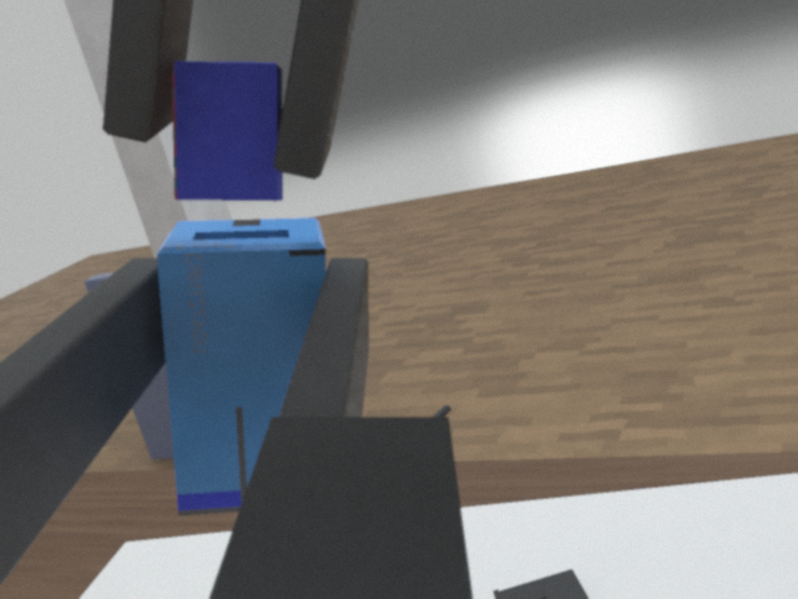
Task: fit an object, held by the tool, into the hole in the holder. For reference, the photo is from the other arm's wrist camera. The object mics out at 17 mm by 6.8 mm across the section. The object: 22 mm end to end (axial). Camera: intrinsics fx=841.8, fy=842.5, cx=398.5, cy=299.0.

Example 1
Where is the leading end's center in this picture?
[229, 200]
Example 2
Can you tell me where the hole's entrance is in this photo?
[241, 234]
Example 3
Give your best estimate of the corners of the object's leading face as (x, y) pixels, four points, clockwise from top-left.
[174, 200], [184, 199], [283, 200], [277, 201]
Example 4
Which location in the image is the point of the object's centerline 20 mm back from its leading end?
[228, 78]
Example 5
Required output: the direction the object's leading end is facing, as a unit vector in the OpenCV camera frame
[-0.01, 0.99, 0.13]
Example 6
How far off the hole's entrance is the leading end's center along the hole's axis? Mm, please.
9.2 mm
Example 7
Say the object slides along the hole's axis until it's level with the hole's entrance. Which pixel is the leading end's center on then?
[233, 253]
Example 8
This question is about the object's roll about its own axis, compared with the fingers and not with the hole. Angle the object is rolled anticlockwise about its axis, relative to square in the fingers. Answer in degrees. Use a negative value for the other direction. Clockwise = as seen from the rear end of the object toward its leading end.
-3
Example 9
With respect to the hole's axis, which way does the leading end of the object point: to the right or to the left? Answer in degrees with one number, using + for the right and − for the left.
-2
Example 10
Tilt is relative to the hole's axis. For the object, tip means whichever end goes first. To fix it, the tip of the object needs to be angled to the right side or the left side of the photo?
It needs to be angled to the right side.
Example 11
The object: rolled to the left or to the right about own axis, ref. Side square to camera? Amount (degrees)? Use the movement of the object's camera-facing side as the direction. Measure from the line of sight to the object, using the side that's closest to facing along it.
left, 11 degrees
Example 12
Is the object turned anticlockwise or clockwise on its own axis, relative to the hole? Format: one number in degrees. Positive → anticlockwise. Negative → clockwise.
-8
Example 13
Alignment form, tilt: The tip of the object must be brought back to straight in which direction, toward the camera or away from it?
The tip must be brought back 8° away from the camera.
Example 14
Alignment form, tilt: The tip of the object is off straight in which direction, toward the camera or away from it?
The tip is off straight by 8° toward the camera.
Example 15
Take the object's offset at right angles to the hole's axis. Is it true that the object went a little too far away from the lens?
No
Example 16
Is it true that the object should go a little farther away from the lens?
Yes
